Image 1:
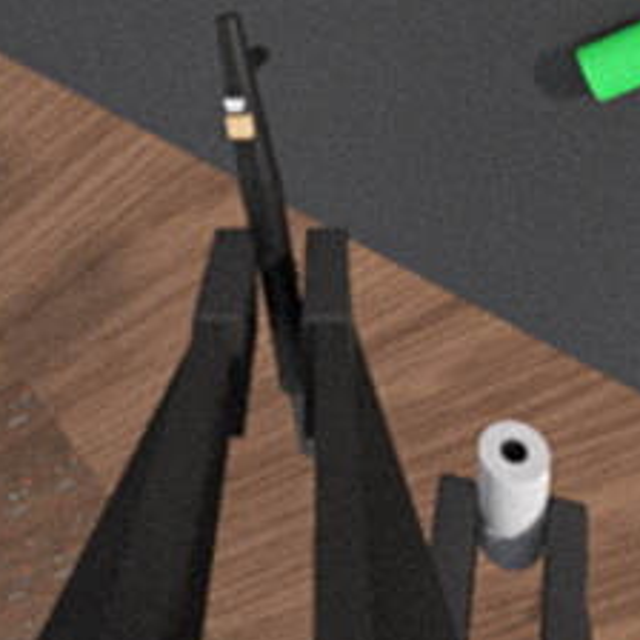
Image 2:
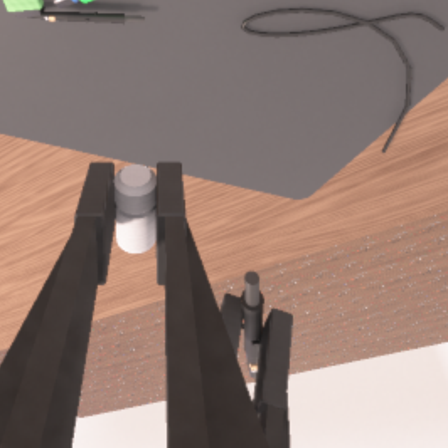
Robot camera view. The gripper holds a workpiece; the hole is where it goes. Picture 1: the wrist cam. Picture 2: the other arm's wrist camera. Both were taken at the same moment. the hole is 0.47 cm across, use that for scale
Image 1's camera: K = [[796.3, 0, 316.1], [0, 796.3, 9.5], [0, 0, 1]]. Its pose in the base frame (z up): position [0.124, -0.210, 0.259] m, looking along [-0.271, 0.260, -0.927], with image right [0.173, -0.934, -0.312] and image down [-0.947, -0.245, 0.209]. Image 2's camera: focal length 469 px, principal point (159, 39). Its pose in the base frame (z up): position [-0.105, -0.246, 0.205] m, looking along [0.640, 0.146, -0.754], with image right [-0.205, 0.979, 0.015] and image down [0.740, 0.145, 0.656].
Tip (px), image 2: (252, 277)

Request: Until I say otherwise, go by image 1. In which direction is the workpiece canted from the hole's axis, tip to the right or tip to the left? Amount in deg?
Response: Right, 6°

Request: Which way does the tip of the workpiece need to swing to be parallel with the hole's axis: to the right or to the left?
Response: Left
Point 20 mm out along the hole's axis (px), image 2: (137, 279)

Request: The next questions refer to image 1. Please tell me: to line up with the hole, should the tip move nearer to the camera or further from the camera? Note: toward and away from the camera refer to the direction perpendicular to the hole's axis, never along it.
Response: Further

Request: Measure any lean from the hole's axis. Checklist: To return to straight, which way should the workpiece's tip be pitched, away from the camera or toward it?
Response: The tip should be pitched 10° away from the camera.

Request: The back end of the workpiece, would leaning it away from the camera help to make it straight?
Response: No
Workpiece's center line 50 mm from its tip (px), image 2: (253, 347)
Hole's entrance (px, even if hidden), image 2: (136, 236)
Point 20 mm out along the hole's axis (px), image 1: (517, 363)
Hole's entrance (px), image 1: (514, 451)
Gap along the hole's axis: 3.8 mm
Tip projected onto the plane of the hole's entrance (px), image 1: (313, 463)
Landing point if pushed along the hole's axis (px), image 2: (253, 269)
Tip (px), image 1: (312, 448)
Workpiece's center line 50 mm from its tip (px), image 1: (257, 170)
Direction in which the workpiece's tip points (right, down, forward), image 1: [0.16, 0.96, 0.22]
